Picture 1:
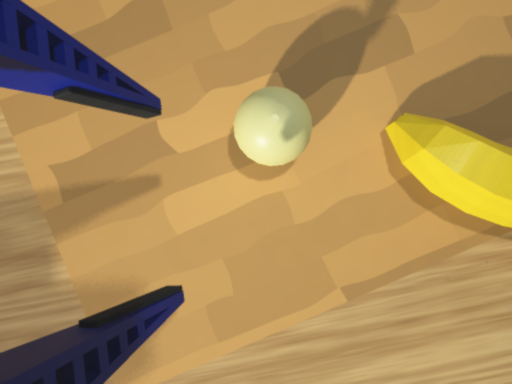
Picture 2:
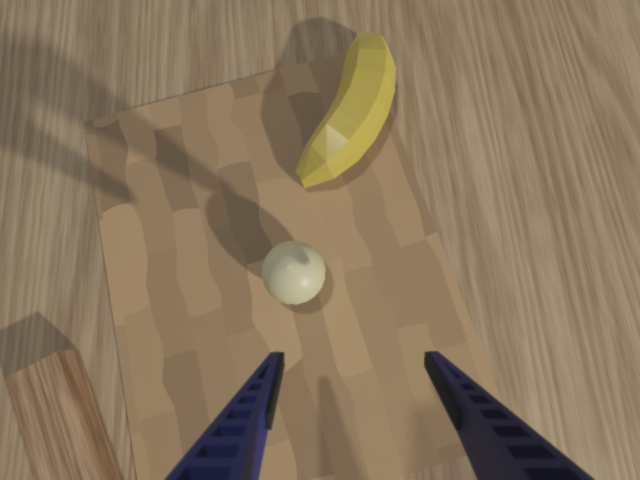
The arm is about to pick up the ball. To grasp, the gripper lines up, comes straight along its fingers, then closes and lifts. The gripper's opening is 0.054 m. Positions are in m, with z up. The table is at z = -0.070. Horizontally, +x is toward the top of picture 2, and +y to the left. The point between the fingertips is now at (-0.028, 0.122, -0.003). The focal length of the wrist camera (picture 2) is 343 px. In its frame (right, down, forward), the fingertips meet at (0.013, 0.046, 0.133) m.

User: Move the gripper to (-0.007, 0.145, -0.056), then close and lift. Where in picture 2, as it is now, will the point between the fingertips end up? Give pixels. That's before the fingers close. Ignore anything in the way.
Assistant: (303, 307)

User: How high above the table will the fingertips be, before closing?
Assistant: 0.014 m

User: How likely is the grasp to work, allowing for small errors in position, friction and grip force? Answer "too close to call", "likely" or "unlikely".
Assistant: unlikely

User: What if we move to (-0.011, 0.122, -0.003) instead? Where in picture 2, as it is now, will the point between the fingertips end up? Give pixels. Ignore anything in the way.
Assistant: (353, 313)

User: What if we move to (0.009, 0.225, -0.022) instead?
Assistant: (131, 271)
